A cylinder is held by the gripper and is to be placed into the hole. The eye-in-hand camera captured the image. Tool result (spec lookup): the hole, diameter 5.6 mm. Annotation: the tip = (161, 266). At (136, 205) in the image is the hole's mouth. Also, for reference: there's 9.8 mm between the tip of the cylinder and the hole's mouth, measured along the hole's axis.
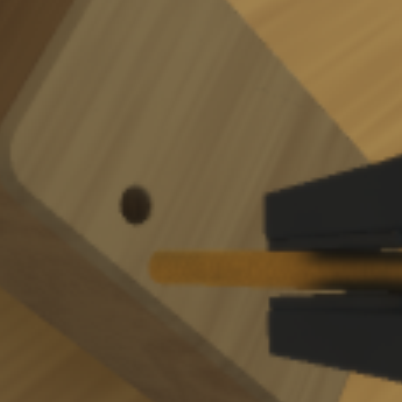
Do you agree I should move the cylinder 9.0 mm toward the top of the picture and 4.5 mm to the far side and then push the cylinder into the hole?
Not yet. Tilt the cylinder's tail end 2° toward the top of the picture, pivoting on its tip. Then make that move, and push it straight in.
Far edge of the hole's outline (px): (151, 204)
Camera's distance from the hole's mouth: 15.5 cm
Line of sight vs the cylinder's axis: 40°
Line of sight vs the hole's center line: 40°
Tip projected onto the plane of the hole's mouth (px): (117, 268)
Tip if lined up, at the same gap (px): (180, 200)
